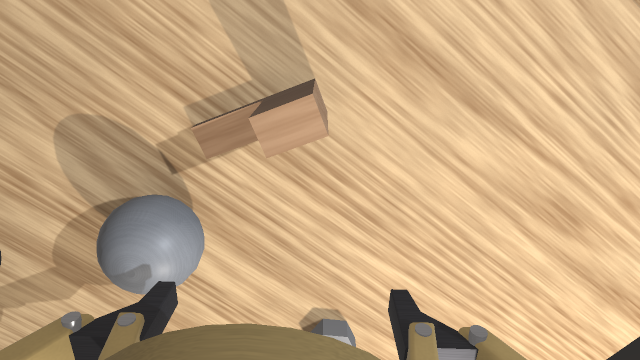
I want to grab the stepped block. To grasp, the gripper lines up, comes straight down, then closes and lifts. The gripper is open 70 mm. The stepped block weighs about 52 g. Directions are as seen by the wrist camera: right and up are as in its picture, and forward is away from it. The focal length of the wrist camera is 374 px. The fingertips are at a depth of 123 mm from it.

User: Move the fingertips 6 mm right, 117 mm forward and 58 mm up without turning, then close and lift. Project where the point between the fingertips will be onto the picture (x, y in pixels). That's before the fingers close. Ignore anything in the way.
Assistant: [310, 149]

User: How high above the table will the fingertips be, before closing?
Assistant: 48 mm

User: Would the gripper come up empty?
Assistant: Yes.
